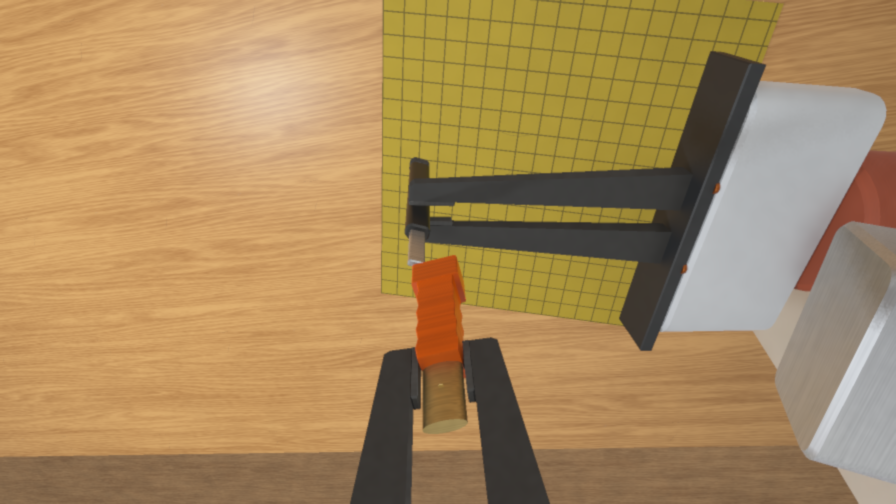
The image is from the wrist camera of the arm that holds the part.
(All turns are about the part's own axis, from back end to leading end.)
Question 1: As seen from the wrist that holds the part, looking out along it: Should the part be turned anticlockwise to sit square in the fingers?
No
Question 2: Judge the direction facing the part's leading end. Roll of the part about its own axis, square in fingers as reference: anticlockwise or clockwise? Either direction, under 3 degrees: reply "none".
Clockwise
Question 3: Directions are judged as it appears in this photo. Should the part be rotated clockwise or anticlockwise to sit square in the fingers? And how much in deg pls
Clockwise, 7 degrees
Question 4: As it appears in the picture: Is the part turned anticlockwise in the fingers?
Yes
